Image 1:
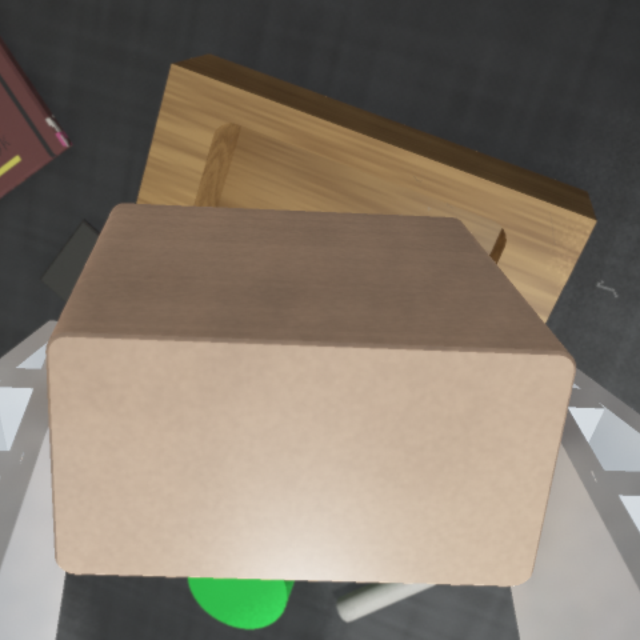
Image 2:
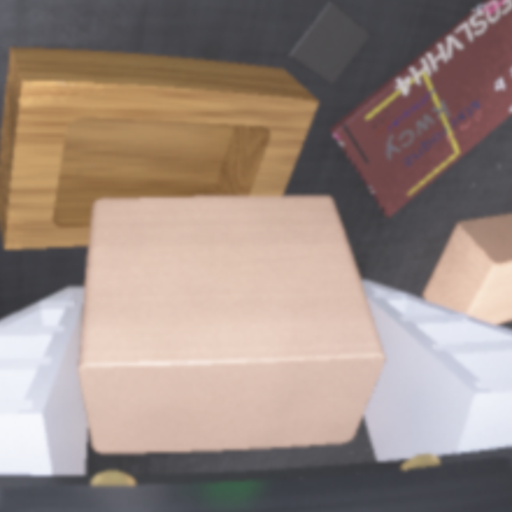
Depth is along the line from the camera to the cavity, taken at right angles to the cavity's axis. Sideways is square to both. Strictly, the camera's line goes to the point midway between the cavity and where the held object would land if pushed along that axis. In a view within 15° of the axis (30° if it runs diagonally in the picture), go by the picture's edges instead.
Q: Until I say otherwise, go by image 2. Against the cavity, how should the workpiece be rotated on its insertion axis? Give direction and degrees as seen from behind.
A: Clockwise 14°

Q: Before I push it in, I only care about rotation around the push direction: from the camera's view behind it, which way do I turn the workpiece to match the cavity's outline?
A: Clockwise

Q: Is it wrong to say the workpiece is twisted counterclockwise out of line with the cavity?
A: No

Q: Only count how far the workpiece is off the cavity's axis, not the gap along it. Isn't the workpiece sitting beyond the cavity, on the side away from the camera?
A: Yes

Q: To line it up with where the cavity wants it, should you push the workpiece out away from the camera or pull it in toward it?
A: Pull in

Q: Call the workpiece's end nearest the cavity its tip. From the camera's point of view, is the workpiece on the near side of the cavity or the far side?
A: The far side.

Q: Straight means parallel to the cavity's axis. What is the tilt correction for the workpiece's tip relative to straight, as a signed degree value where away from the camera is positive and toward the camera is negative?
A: -8°

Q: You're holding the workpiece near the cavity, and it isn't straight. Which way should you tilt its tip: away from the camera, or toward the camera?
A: toward

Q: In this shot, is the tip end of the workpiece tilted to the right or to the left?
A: It's tilted to the right.

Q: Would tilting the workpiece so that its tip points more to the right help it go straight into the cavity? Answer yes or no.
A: no

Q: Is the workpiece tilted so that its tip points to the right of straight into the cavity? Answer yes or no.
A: yes

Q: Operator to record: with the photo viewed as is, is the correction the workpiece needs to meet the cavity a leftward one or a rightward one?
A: Leftward
